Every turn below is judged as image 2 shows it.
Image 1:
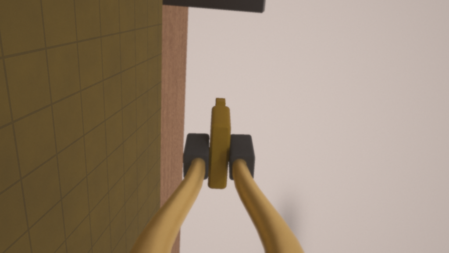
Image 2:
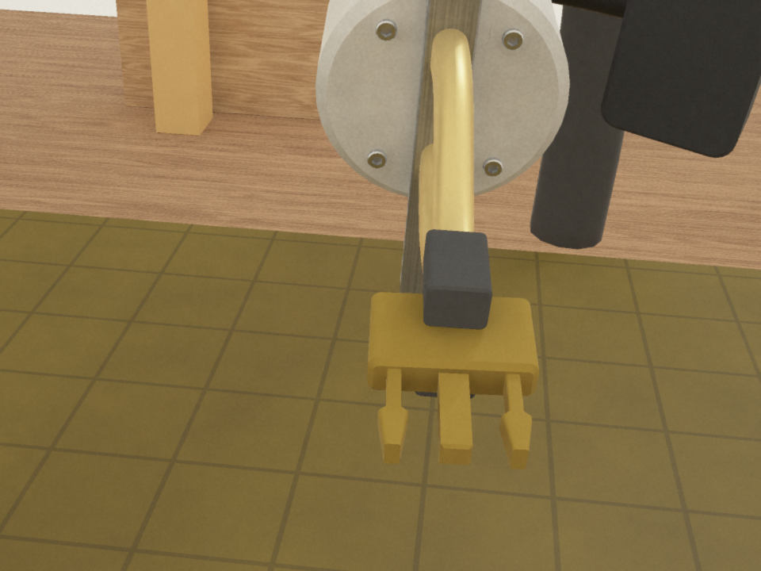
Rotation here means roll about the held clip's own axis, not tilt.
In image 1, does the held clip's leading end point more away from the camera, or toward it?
away
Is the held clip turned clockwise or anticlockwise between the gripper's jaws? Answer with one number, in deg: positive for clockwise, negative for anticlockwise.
-2
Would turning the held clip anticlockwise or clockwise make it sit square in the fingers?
clockwise
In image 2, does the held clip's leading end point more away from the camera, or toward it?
toward
